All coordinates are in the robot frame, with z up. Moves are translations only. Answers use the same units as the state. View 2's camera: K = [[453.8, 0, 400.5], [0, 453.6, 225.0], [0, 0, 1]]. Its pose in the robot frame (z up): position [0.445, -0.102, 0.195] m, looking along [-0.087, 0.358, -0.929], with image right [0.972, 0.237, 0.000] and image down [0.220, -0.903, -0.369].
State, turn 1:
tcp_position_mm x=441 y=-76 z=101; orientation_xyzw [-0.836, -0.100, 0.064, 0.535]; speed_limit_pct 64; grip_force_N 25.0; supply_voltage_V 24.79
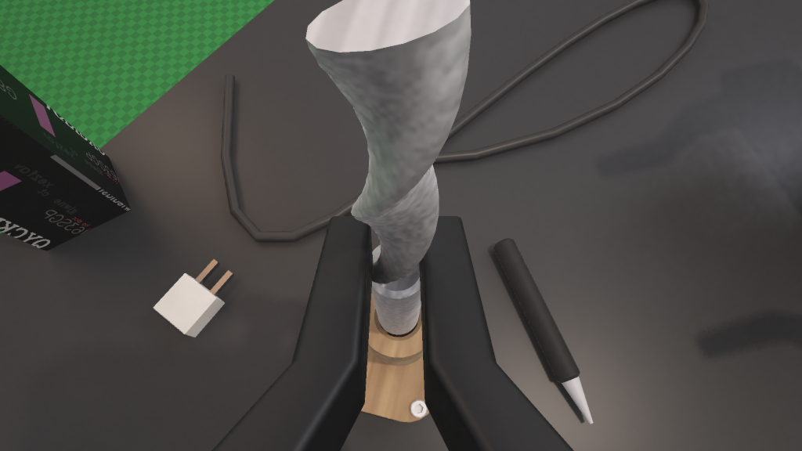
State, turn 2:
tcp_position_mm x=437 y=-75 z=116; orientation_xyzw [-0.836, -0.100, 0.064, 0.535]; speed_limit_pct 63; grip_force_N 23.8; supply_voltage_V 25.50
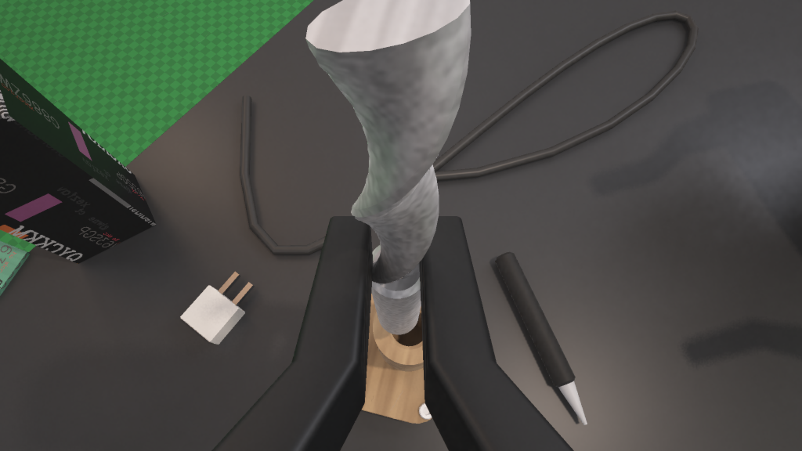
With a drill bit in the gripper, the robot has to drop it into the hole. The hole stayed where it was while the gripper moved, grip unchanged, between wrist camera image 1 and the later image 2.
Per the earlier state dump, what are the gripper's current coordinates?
x=437 y=-75 z=116
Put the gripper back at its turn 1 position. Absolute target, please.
x=441 y=-76 z=101
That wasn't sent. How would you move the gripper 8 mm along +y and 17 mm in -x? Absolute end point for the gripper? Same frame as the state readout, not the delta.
x=420 y=-67 z=116
